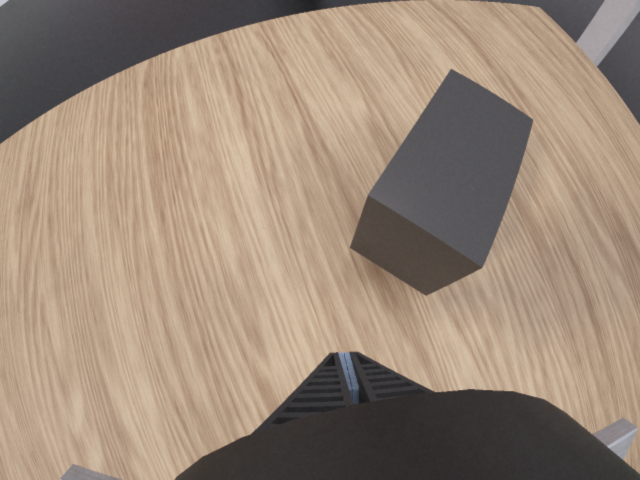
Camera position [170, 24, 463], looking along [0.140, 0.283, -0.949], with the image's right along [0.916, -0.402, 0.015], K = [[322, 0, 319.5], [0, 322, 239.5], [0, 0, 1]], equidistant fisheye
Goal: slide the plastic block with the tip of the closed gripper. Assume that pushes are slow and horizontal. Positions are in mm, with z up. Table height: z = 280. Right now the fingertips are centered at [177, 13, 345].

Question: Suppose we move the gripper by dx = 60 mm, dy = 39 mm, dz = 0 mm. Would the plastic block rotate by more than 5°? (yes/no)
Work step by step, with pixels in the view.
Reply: The push goes from [343, 365] to [433, 212].
In the view, it goes mostly up.
The center of mass is at [443, 183]. Projected to the push's height, it's at [464, 155].
The push's line passes through the center of mass.
Pushing up, through the center of mass, slides it with almost no turn.
Answer: no

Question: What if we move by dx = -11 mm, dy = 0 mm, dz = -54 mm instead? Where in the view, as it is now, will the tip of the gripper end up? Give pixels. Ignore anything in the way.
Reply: [314, 367]
